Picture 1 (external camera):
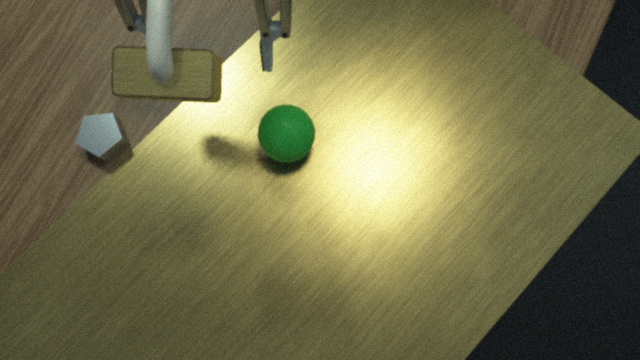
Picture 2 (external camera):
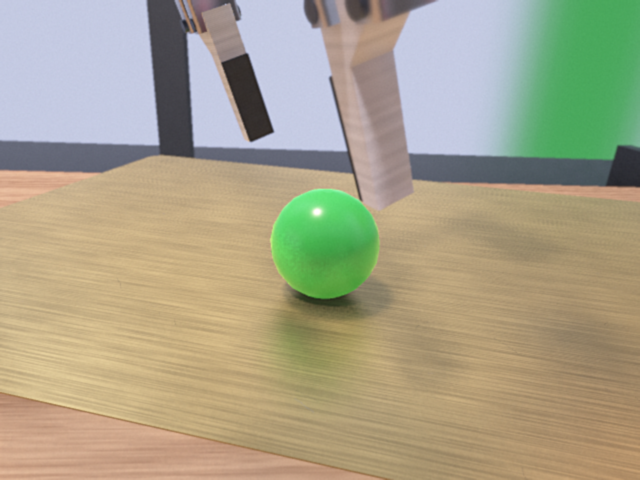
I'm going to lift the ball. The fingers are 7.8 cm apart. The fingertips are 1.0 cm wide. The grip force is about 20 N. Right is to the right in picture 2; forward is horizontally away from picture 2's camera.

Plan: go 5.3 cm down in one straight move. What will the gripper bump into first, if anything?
Nothing
